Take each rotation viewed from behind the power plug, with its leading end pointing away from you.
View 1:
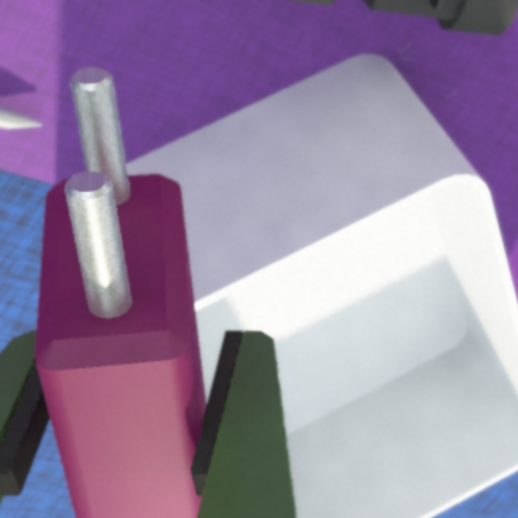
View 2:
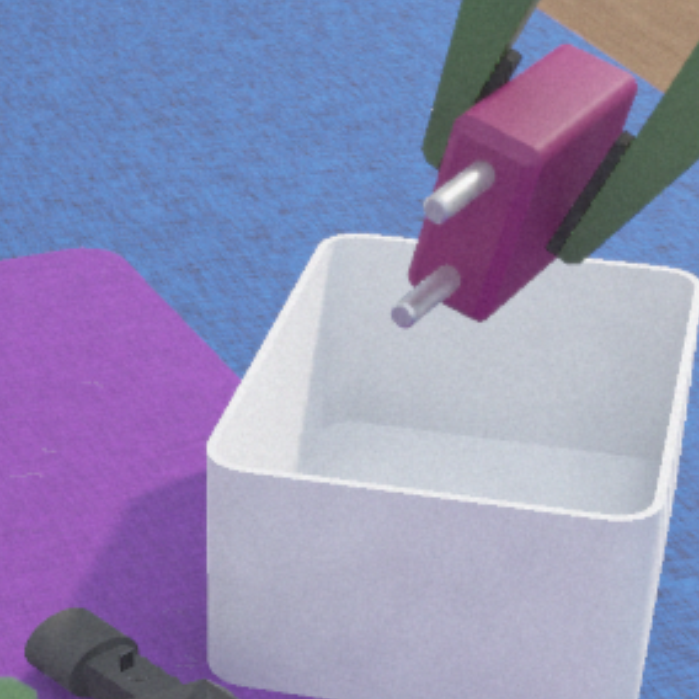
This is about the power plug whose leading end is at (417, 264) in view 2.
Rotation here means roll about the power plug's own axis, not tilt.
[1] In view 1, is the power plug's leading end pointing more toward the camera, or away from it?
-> toward
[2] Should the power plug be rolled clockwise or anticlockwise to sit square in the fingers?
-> anticlockwise
